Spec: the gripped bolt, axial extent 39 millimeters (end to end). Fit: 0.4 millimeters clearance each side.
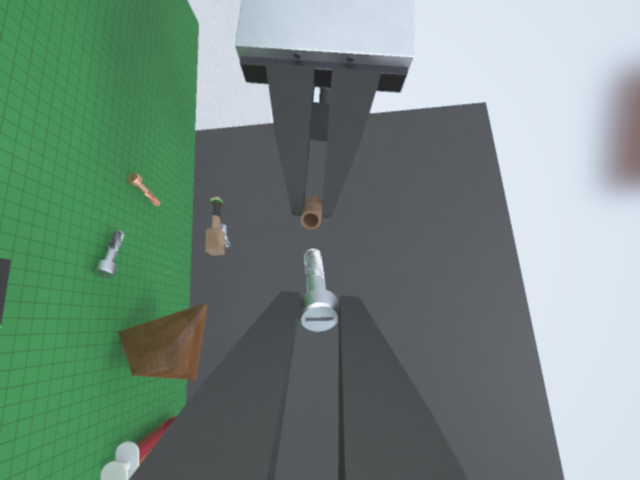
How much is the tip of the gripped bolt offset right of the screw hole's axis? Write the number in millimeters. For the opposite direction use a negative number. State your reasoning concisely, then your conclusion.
Leading end at [312, 255], screw hole at [310, 220]
Gap along the axis ≈ 39.6 mm
Pushed straight in, it lands at [316, 220]
Its miss has a component of 6.1 px right
Scale that way ≈ 1.76 px/mm
Offset = 6.1 / 1.76 = 3.5 mm
Answer: +3.5
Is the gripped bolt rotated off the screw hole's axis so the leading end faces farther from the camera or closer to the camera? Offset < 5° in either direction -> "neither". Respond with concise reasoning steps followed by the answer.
Leading end at [312, 255]
30 mm back along its center line: [317, 301]
If it were straight, that would be at [307, 294]
The difference has a component of 7.3 px farther from the camera
At about 2.09 px/mm, that's 7.3 / 2.09 = 3.5 mm
Its tail end leans asin(3.5 / 30) = 7° that way, so its leading end points closer to the camera
Answer: Closer
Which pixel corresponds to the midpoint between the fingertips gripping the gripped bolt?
[319, 301]
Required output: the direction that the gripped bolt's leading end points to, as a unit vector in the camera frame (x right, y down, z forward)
[-0.09, -0.57, 0.82]
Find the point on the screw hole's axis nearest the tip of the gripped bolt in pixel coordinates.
[305, 254]
